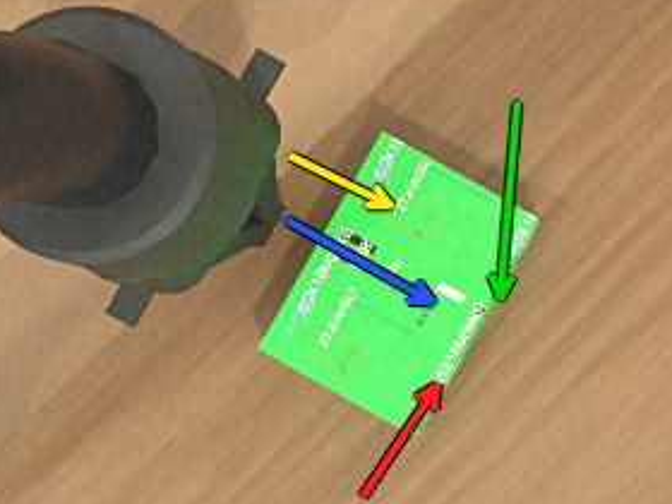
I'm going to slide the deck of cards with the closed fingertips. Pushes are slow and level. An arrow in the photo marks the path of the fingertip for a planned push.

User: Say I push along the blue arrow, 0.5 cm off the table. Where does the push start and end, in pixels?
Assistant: From [288, 220] to [431, 301]

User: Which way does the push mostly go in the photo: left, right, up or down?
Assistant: right

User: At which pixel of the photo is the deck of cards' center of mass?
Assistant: [401, 284]

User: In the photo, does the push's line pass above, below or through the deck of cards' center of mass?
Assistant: Through it

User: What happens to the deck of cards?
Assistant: It slides along with almost no turn.
